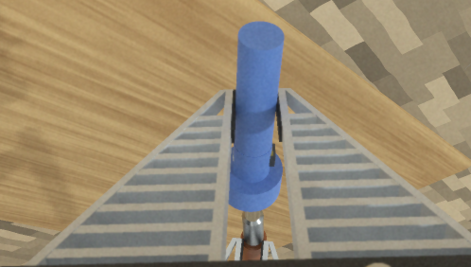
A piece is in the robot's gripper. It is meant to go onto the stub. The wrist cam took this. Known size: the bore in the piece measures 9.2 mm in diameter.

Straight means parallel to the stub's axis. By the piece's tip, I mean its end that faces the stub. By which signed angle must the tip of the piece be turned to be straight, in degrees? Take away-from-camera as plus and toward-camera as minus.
+4°

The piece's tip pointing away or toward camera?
toward

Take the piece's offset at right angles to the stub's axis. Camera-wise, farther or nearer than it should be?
Nearer

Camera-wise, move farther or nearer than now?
Farther

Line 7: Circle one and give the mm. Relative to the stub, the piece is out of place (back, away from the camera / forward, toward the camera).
Forward, toward the camera, 4.1 mm

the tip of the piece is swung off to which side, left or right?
left

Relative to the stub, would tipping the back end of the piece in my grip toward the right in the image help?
No

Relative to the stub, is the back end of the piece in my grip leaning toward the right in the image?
Yes
